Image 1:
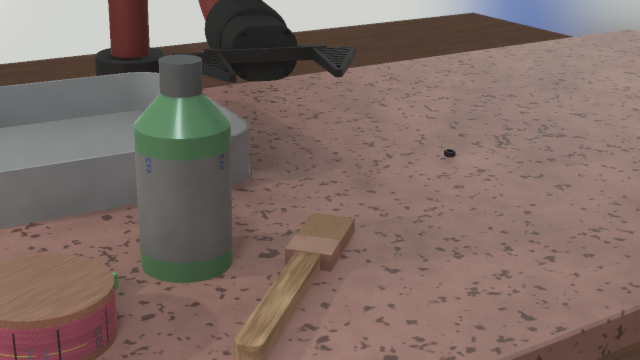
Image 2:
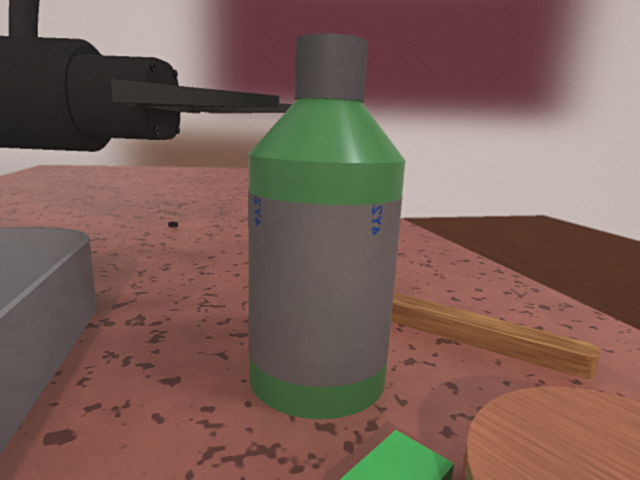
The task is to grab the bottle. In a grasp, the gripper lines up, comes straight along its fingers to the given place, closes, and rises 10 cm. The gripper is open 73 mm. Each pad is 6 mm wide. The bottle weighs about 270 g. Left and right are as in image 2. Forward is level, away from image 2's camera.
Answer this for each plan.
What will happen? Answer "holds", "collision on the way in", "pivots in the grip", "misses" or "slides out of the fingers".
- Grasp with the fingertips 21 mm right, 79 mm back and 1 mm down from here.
holds
